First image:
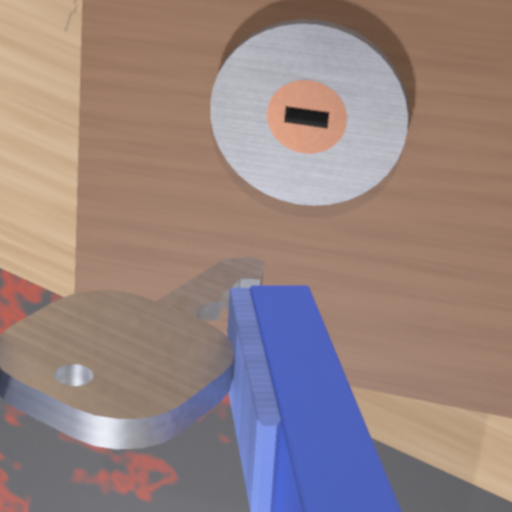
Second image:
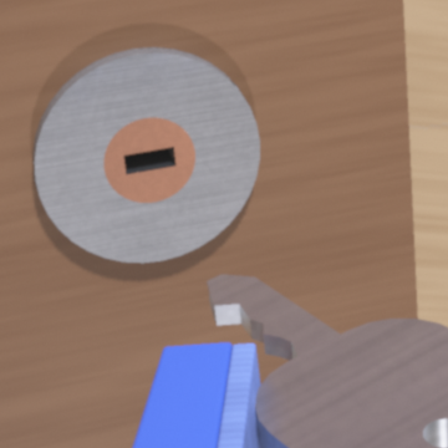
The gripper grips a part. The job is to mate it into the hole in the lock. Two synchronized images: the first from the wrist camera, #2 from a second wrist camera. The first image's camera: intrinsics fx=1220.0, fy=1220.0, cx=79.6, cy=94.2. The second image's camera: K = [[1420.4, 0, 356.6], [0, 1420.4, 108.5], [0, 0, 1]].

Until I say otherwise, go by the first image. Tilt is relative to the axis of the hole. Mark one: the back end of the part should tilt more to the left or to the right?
right
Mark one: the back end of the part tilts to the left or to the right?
left
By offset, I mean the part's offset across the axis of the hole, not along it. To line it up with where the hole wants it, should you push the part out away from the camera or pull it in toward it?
Pull in
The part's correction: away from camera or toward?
Toward the camera.
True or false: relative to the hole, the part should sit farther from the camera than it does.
False
